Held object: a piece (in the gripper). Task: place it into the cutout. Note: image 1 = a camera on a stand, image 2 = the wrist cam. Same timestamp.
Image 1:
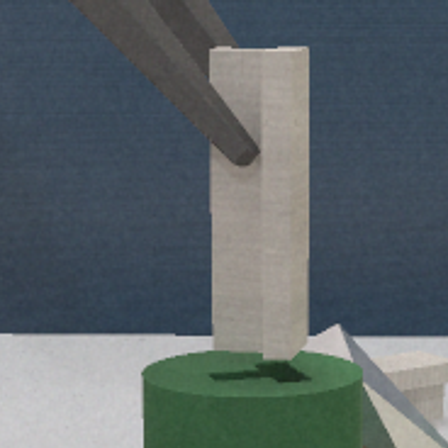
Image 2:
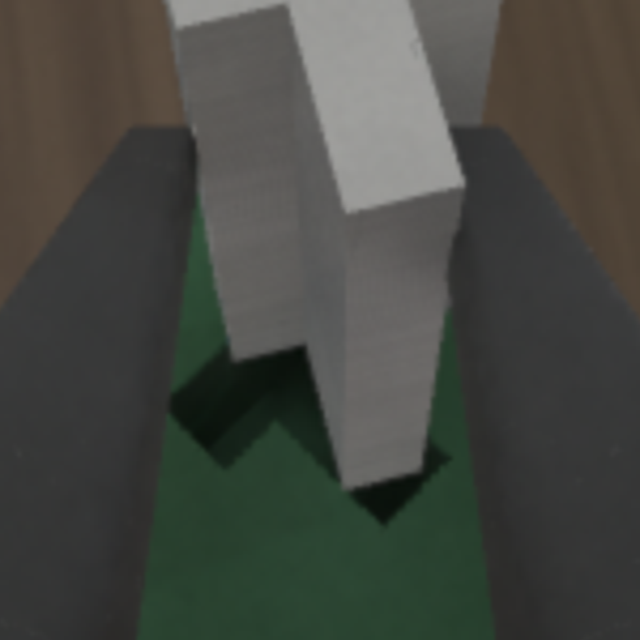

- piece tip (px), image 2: (352, 370)
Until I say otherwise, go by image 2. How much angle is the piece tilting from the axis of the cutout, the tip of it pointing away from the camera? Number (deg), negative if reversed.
0
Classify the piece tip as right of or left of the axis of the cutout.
right
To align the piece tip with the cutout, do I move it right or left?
left
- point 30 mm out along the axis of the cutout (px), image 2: (332, 314)
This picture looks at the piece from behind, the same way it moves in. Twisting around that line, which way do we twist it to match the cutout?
Counterclockwise.
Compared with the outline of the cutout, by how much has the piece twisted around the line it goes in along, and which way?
Clockwise, 30°.
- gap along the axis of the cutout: 7.0 mm
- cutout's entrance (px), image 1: (255, 373)
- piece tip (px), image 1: (257, 349)
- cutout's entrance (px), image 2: (330, 406)
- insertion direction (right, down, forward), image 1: [0.00, 0.94, 0.33]
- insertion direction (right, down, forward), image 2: [0.00, 0.45, 0.89]
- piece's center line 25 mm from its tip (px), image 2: (354, 288)
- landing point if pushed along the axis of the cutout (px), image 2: (351, 389)
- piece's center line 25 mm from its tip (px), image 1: (257, 251)
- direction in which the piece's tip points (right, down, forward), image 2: [0.01, 0.45, 0.89]
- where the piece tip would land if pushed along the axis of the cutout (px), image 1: (257, 376)
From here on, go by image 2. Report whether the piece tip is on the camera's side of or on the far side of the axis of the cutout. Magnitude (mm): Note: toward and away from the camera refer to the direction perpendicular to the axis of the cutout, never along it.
1.8 mm to the far side
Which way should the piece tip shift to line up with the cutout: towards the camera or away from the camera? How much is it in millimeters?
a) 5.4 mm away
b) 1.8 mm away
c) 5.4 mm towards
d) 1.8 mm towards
d
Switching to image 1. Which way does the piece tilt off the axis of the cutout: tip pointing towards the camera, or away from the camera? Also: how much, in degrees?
1° towards
